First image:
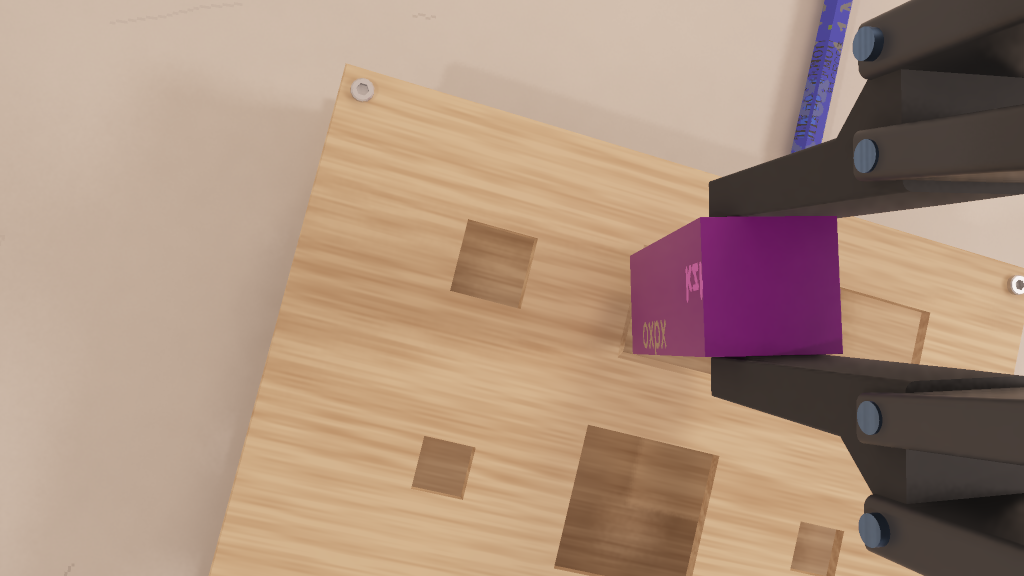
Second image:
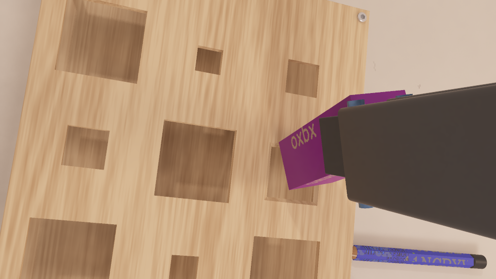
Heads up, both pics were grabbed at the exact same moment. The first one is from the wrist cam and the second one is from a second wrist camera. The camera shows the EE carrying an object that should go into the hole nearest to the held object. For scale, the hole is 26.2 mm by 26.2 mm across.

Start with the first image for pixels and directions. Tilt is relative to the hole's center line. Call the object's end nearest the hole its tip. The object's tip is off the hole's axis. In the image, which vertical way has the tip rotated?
Down
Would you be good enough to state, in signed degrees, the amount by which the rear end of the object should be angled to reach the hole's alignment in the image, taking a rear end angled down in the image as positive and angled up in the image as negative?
+2.1°
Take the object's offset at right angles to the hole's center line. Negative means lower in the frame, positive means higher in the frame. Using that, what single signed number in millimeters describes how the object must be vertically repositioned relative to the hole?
-2.8 mm
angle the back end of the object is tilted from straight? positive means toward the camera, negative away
+8.9°
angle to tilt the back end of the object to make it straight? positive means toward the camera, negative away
-8.9°
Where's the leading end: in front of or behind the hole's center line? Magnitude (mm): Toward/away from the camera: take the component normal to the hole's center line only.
5.1 mm in front
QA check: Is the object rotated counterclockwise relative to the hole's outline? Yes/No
Yes
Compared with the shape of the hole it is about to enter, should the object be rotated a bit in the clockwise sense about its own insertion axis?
Yes
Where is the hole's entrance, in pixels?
(683, 315)
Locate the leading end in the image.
(679, 303)
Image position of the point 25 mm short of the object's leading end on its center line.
(706, 298)
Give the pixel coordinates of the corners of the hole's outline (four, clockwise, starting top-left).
(648, 253), (740, 278), (718, 376), (625, 352)
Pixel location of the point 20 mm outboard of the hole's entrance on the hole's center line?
(716, 314)
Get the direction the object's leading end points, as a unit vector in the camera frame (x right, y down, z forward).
[-0.05, 0.06, 1.00]
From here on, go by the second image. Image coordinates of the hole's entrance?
(293, 174)
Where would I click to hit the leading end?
(305, 162)
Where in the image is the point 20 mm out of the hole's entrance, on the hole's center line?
(310, 173)
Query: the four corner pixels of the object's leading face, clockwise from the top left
(278, 142), (321, 136), (332, 182), (288, 190)
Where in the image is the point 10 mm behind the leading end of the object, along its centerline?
(314, 158)
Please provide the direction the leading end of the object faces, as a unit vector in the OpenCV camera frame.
[-0.31, 0.25, 0.92]
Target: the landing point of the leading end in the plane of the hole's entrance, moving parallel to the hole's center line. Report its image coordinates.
(297, 163)
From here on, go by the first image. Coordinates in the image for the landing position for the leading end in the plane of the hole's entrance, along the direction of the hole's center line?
(664, 304)
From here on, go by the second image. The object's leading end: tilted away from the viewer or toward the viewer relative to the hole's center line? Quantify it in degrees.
1.5° toward
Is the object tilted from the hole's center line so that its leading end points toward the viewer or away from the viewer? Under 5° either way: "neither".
neither
